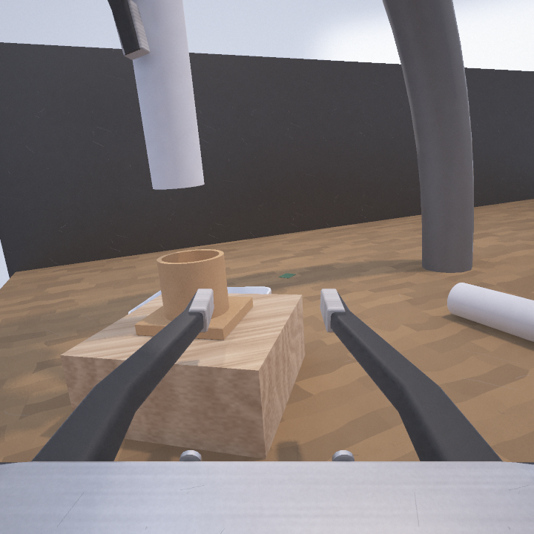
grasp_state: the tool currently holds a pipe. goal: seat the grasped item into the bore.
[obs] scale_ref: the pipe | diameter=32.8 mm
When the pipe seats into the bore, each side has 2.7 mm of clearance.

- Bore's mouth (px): (190, 256)
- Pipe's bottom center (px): (178, 186)
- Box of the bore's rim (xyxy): [161, 250, 219, 262]
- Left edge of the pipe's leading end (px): (152, 188)
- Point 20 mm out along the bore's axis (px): (187, 226)
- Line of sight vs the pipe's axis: 86°
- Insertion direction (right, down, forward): [0.07, 0.97, 0.24]
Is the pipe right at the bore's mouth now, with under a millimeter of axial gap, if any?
No
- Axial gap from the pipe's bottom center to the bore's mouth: 45.8 mm
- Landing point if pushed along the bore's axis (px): (187, 255)
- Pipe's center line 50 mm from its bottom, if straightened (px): (168, 103)
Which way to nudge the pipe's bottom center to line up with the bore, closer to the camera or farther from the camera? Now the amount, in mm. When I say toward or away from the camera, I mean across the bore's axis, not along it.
Hard to tell from this view: probably between 7.0 mm closer and 8.0 mm farther. A closer look or another angle would help.
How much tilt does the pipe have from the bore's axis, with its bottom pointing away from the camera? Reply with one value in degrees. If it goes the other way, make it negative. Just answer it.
4
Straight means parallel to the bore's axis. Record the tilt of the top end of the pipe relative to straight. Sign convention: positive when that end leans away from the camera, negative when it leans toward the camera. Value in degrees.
-4°
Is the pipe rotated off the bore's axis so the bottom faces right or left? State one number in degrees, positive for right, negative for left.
1
